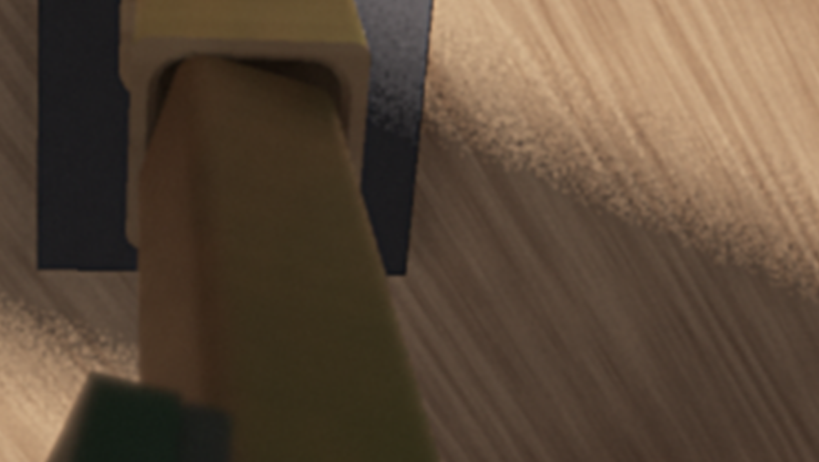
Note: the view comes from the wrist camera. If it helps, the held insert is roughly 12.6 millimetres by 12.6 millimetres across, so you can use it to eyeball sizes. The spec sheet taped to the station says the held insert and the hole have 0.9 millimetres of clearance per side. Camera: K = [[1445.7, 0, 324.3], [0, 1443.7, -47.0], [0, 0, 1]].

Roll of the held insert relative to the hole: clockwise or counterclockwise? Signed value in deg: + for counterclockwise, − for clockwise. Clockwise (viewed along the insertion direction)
-17
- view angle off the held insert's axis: 27°
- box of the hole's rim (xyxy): [150, 59, 346, 230]
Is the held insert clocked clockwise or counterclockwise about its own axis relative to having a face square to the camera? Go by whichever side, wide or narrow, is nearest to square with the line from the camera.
clockwise
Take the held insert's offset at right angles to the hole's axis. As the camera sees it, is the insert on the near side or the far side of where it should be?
the near side
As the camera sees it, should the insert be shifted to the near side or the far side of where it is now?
the far side
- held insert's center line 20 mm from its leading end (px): (256, 284)
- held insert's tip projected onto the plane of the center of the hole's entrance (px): (236, 140)
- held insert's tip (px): (236, 143)
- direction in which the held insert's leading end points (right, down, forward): [-0.12, -0.33, 0.94]
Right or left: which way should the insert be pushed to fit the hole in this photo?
It should be pushed to the right.
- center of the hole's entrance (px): (246, 147)
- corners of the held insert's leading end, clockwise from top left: (185, 48), (341, 94), (284, 233), (132, 191)
